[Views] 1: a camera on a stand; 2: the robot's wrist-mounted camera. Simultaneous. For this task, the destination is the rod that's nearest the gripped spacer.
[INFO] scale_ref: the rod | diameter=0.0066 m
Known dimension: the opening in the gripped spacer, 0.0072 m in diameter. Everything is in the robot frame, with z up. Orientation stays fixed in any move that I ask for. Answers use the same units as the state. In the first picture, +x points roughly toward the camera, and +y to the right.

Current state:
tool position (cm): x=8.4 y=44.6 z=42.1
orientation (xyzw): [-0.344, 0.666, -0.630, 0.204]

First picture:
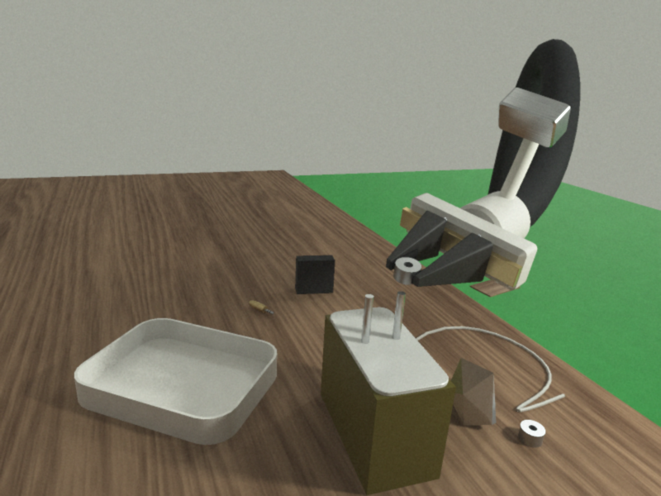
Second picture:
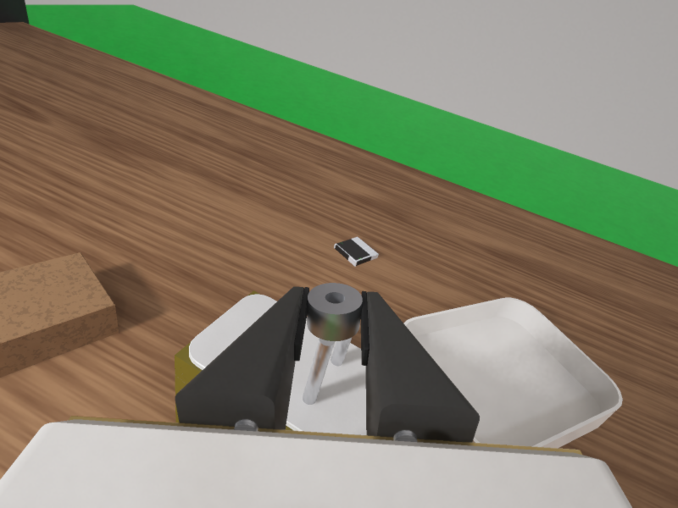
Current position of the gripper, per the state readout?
x=8.4 y=44.6 z=42.1
